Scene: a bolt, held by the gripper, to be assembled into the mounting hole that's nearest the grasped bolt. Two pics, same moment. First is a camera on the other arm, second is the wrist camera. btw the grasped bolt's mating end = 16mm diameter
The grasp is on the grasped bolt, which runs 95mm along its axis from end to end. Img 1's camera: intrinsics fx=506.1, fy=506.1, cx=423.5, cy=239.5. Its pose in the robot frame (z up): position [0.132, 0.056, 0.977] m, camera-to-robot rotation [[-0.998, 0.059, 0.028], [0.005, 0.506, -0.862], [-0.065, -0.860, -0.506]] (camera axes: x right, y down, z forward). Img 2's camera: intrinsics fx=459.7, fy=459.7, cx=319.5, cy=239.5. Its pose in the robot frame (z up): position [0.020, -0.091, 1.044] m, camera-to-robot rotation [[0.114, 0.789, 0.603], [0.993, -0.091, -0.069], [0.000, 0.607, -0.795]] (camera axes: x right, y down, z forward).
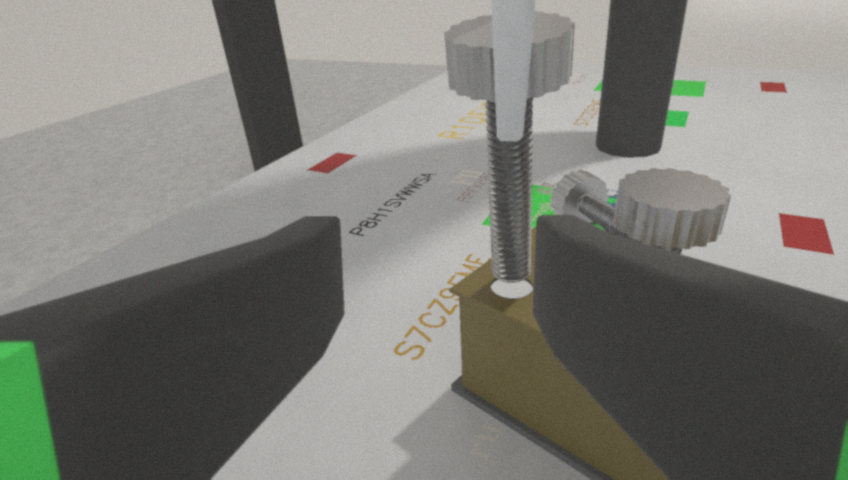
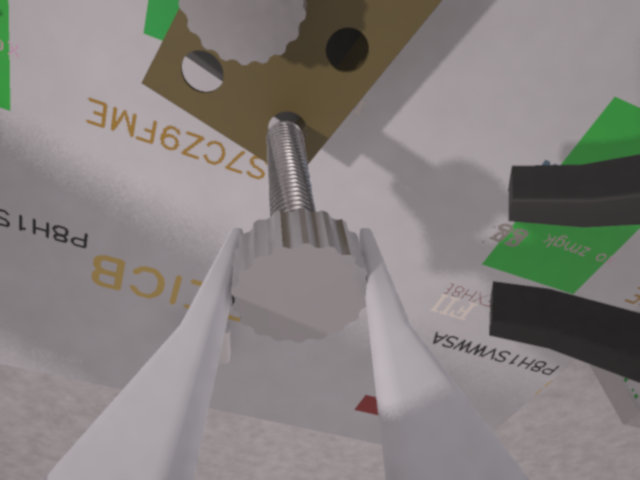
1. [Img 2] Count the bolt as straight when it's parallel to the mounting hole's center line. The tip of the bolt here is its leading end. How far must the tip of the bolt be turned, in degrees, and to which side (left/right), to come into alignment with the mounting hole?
7 degrees, right

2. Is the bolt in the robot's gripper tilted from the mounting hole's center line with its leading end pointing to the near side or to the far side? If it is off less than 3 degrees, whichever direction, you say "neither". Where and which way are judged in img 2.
neither

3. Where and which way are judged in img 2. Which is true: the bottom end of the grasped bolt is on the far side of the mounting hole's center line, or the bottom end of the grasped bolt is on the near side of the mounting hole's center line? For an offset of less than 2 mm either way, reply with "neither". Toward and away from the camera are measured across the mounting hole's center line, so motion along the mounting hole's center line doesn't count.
neither
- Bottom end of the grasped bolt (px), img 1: (511, 271)
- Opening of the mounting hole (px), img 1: (511, 285)
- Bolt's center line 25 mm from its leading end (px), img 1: (510, 221)
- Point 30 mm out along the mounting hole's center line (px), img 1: (513, 221)
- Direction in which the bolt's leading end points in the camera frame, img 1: [0.11, 0.80, 0.59]
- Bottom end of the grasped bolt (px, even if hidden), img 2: (284, 137)
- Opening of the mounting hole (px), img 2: (287, 130)
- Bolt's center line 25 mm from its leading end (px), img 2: (287, 166)
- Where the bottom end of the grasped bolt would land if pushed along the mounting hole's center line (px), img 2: (285, 131)
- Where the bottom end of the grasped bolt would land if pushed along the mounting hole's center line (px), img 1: (510, 283)
